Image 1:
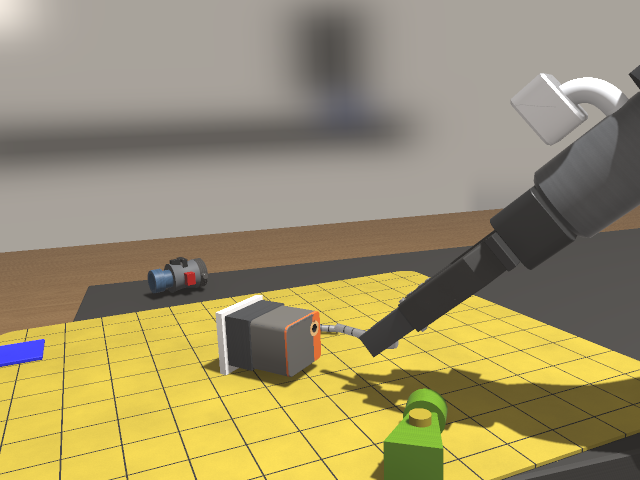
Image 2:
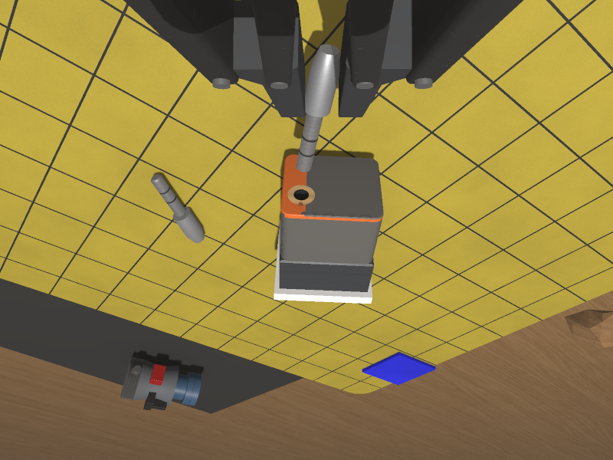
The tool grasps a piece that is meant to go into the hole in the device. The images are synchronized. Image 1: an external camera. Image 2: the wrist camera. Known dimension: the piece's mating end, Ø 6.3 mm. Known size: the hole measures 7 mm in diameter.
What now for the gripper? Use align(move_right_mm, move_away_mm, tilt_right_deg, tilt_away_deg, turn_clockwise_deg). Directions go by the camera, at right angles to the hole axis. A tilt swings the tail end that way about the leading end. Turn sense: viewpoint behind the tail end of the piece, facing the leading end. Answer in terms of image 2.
align(-0.3, 4.3, -7, -2, 0)
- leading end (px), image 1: [336, 327]
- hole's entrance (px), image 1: [314, 328]
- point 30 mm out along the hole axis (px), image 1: [347, 334]
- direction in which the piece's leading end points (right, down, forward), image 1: [-0.77, -0.13, 0.62]
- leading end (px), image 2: [303, 168]
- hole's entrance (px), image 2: [301, 194]
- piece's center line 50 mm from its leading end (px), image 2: [327, 59]
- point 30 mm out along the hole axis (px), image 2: [303, 143]
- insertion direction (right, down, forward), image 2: [-0.04, 0.65, 0.76]
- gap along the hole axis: 20.3 mm
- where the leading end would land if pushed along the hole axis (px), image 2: [301, 201]
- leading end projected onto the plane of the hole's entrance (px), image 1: [314, 323]

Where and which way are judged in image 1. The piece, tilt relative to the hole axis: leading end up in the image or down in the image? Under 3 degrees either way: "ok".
up
